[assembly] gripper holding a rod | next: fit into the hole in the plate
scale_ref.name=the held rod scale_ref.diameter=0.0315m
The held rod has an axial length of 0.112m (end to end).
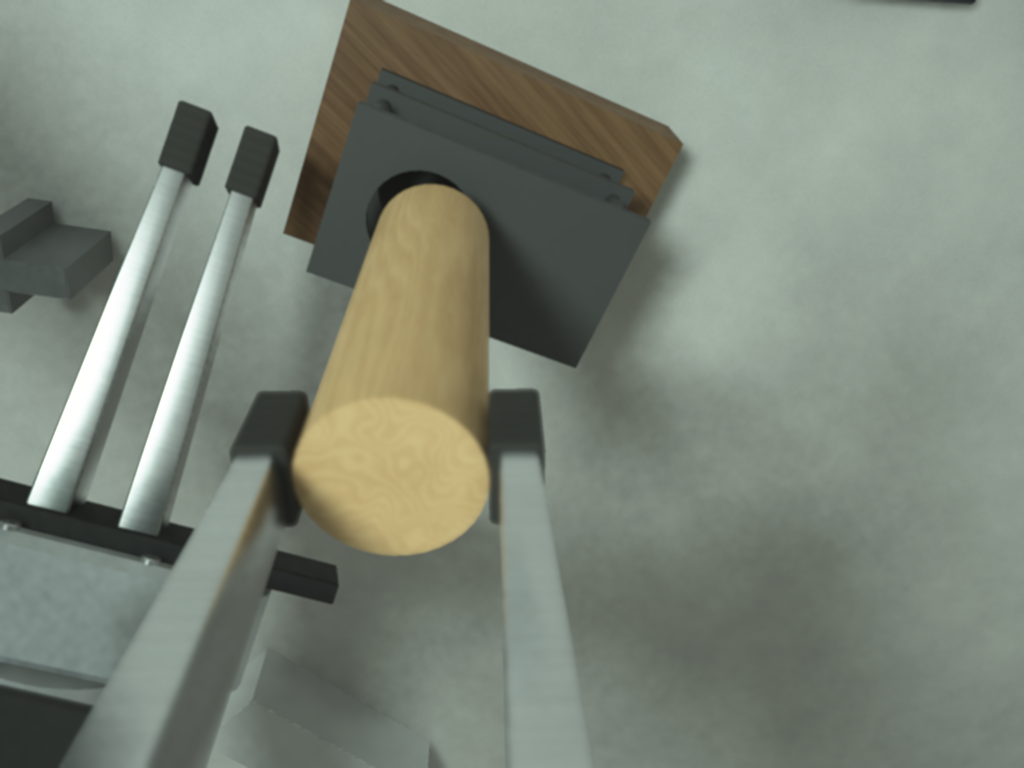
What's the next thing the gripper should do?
Shift the rod 4 mm left. Then guide it straight in.
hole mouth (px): (420, 224)
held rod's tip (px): (432, 239)
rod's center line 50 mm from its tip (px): (419, 316)
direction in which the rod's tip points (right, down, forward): [-0.02, -0.50, 0.86]
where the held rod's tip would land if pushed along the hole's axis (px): (435, 227)
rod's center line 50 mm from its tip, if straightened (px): (419, 316)
